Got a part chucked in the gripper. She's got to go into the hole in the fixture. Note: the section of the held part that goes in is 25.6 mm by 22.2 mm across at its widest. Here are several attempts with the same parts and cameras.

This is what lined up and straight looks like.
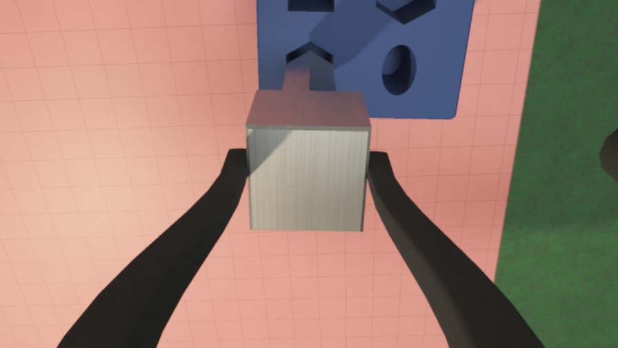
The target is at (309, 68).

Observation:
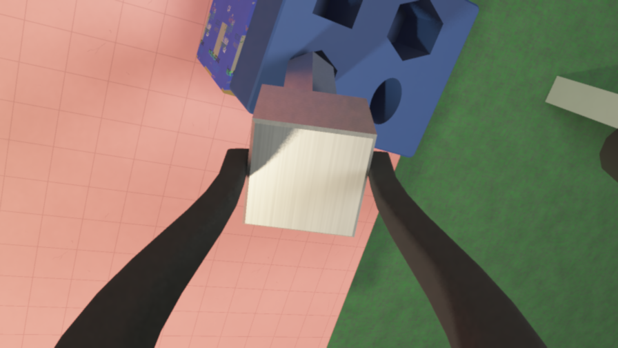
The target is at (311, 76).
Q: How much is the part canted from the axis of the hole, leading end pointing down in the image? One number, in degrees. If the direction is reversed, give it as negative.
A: -2
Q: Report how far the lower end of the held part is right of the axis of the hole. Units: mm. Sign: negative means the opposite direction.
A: -3.2
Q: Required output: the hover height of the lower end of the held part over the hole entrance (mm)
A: 4.5

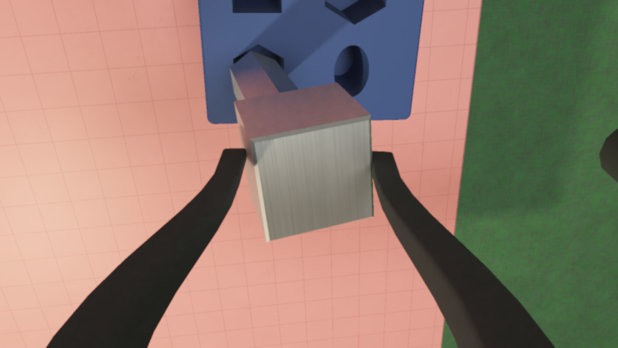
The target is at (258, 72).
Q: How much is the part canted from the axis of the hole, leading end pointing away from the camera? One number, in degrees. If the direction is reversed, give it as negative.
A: -1
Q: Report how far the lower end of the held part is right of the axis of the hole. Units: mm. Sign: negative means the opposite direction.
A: -2.2
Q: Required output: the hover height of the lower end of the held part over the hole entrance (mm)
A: 3.8

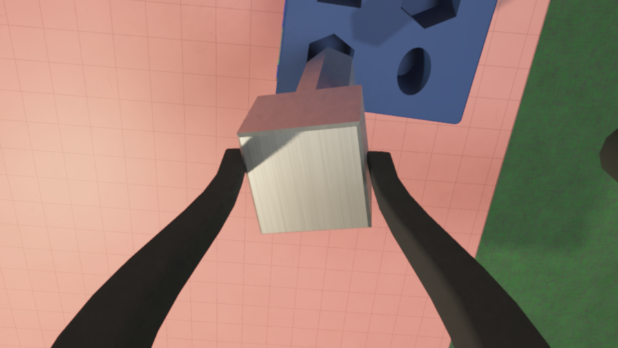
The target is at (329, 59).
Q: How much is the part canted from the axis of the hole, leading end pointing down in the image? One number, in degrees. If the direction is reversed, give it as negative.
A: -1
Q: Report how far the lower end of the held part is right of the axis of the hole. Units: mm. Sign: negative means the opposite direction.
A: -0.1
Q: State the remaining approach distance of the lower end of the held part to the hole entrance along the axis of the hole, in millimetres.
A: Hard to tell from nearly end-on: about 22 to 50 mm. A side view would help.

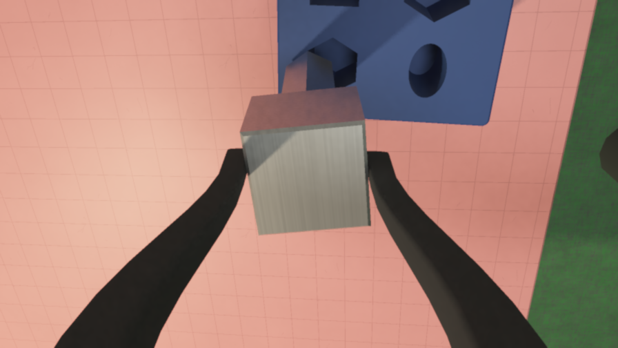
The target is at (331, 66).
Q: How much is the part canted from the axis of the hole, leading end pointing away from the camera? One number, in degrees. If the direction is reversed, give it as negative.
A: +2
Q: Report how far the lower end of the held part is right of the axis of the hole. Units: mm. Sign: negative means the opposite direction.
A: -8.6
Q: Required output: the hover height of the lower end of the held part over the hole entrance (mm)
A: 2.1

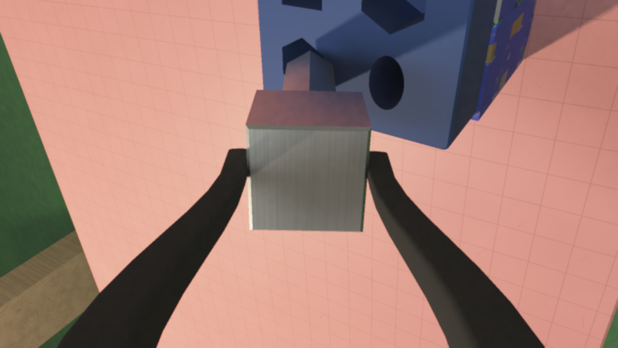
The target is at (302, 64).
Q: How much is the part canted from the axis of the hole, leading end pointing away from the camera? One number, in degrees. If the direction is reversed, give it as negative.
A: +30
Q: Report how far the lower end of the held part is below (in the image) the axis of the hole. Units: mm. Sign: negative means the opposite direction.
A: +6.8
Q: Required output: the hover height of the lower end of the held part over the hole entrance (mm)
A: 6.6

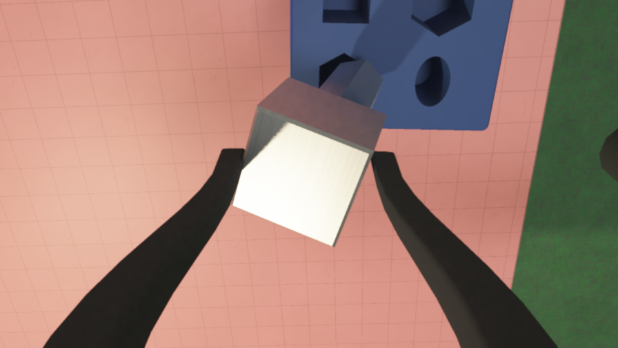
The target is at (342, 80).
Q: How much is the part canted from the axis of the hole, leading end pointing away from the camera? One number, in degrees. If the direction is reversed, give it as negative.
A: +5
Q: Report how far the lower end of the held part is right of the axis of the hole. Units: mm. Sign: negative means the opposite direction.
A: +6.9
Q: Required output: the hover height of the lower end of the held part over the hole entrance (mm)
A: 13.0

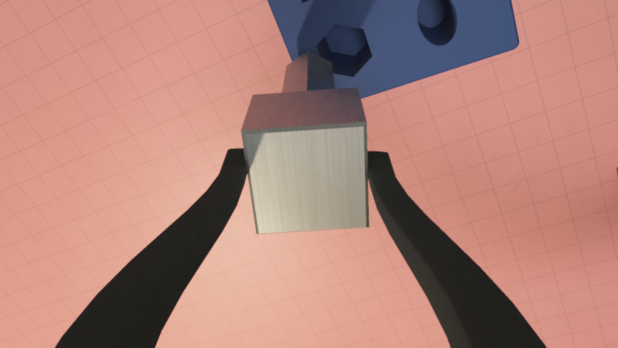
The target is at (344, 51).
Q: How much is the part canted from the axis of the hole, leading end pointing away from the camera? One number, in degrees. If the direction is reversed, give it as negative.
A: +3
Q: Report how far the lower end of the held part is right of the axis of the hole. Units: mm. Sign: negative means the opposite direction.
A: -13.7
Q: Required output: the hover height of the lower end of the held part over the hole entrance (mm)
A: 9.4
